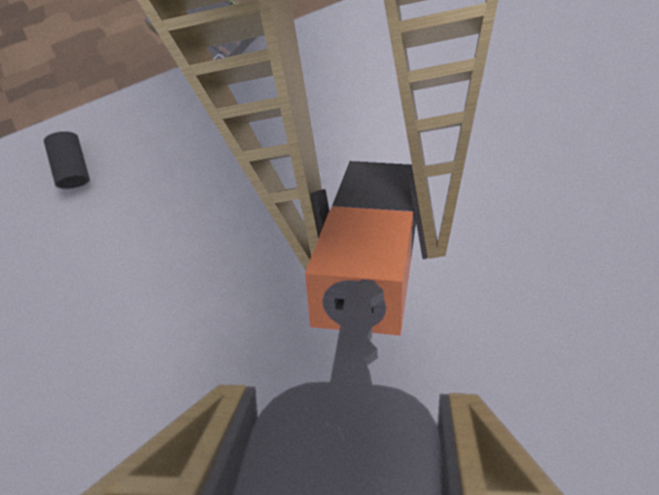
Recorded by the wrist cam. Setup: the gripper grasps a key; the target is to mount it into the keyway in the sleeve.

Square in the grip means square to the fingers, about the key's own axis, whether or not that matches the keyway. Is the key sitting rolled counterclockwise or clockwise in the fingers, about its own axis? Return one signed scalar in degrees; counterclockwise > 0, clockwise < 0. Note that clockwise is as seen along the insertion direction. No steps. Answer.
0.4
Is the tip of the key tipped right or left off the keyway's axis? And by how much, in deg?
Left, 3.6°
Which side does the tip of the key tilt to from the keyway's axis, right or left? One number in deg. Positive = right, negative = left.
-3.6
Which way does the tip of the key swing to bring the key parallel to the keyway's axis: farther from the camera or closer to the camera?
Farther
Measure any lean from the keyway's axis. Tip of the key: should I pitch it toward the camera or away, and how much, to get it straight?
Away, 1.9°
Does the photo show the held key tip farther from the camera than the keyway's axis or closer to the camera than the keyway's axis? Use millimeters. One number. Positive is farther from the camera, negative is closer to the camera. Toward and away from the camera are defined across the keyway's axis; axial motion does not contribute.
-7
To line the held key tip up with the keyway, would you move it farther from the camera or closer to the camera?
Farther
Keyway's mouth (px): x=354, y=305
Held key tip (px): x=367, y=284
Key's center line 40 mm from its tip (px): x=340, y=482
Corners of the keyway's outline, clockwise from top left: x=334, y=297, x=373, y=301, x=373, y=313, x=335, y=309
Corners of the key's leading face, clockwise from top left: x=361, y=279, x=373, y=279, x=373, y=288, x=362, y=288
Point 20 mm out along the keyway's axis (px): x=334, y=382
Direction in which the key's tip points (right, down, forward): [0.08, -0.57, 0.82]
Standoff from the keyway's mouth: 1 mm
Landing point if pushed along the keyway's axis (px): x=368, y=280
